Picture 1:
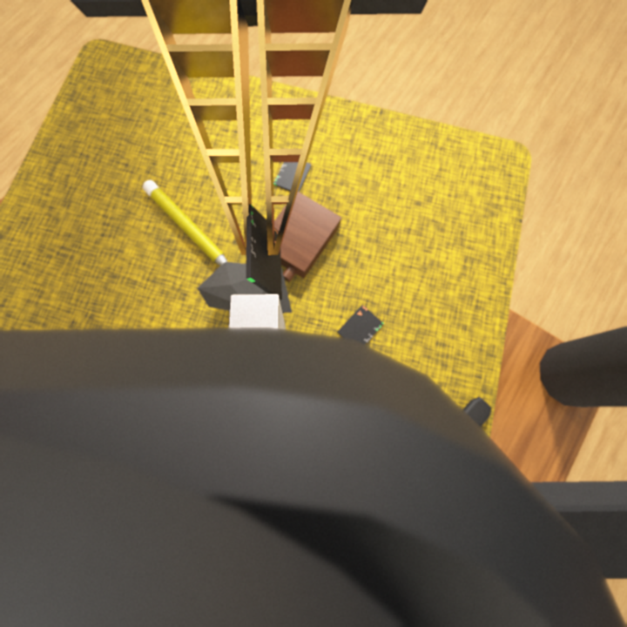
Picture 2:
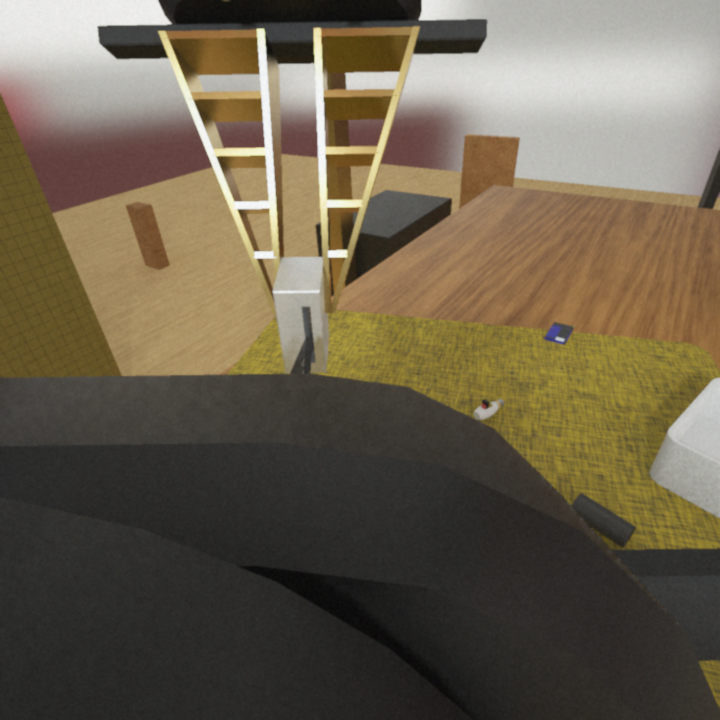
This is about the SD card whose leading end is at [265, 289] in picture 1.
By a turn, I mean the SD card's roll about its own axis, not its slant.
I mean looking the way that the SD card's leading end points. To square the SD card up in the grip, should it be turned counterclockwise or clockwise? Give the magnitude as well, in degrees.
24 degrees counterclockwise
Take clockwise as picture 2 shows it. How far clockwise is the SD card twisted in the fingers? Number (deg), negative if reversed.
24
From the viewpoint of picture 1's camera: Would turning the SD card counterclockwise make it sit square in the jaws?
No
